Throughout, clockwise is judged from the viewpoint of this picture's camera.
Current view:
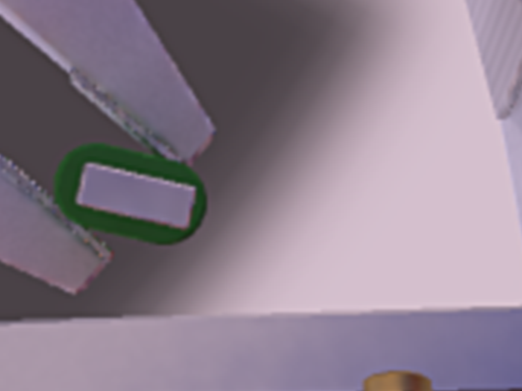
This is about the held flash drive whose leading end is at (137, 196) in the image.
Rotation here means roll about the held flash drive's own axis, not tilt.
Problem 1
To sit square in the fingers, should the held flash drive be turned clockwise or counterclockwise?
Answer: clockwise

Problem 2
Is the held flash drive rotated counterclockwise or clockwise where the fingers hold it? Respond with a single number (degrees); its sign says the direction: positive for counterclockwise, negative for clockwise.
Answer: 28
